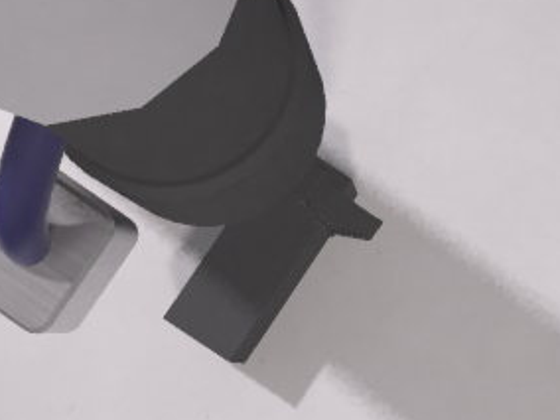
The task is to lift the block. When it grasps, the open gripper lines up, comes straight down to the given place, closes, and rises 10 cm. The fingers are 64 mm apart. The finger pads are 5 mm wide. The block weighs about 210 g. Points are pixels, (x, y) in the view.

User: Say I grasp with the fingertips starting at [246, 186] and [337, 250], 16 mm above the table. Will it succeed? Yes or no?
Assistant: Yes
